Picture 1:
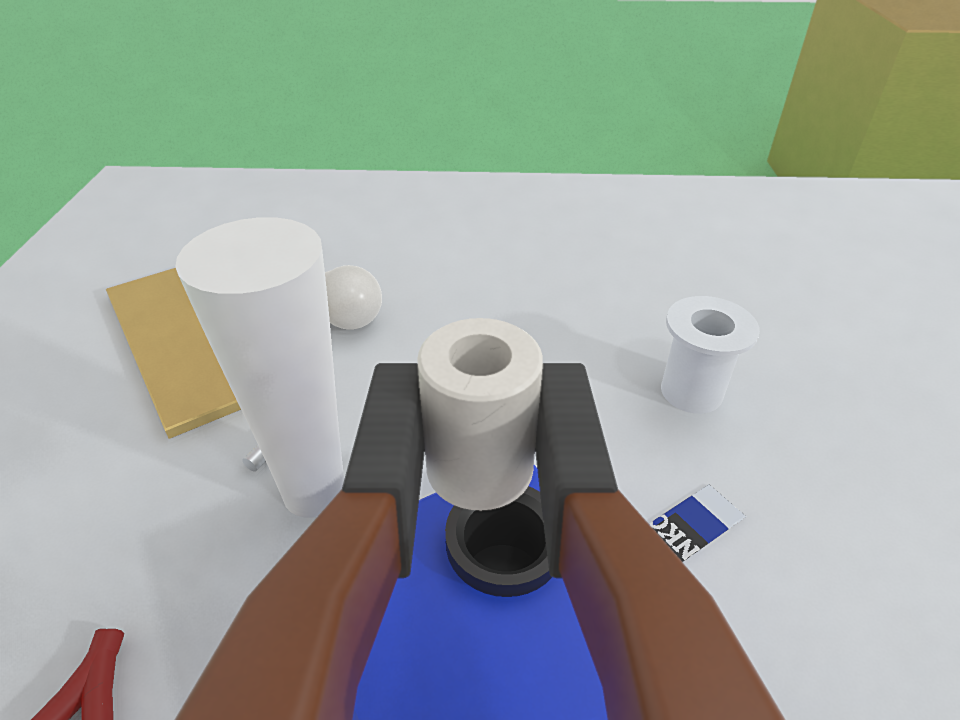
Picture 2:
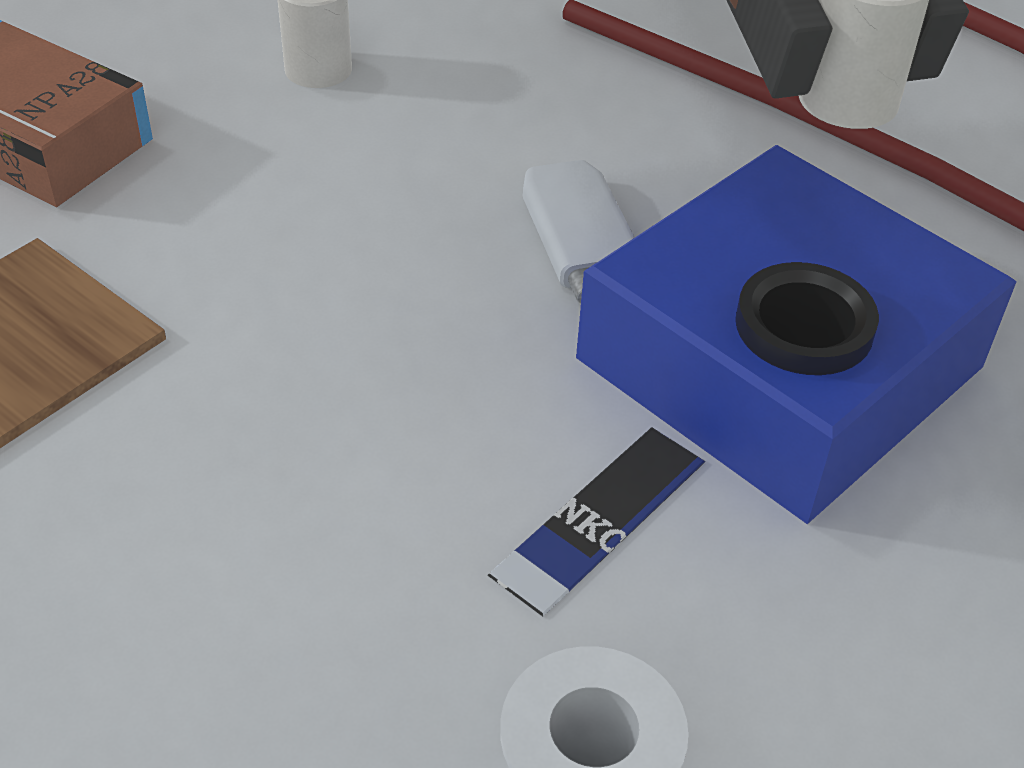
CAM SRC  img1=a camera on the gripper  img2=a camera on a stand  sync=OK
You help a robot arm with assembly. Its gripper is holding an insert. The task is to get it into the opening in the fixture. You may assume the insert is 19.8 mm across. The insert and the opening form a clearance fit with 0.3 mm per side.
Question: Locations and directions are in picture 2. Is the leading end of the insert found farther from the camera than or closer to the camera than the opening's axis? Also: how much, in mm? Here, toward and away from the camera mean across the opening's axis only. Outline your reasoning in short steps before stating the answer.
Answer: Picture 2: bottom at [848, 98], opening at [808, 308]
Picture 1: bottom at [479, 465], opening at [505, 529]
Let g be the gap along the axis, d the offset away from picture 2's camera, and s the offset to the right in picture 2
s ≈ -2.4 mm
In picture 2 it looks 41.9 mm out along the axis: 0.75 g + 0.66 d = 41.9
In picture 1 it looks 11.2 mm out along the axis: 0.56 g - 0.73 d + 0.39 s = 11.2
Solving: g = 42.1 mm, d = 15.7 mm
So: 15.7 mm farther
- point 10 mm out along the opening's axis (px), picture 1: [506, 505]
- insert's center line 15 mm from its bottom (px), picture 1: [480, 409]
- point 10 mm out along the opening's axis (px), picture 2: [817, 272]
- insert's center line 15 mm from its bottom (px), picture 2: [864, 32]
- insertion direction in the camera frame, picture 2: [-0.03, 0.69, 0.72]
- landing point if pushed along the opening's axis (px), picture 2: [809, 259]
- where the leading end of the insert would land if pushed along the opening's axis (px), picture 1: [479, 584]
